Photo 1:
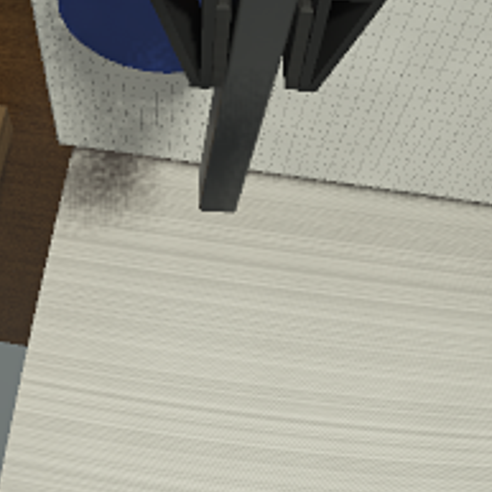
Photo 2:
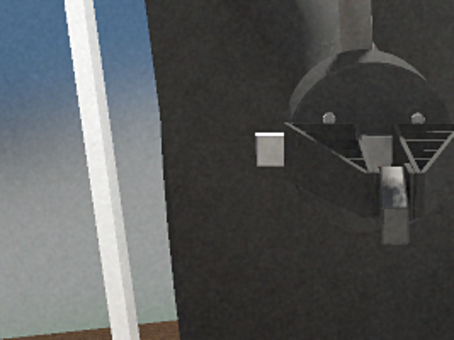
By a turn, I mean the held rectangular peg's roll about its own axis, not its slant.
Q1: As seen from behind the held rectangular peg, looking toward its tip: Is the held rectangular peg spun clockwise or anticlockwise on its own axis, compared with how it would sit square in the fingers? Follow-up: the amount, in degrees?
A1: 0°
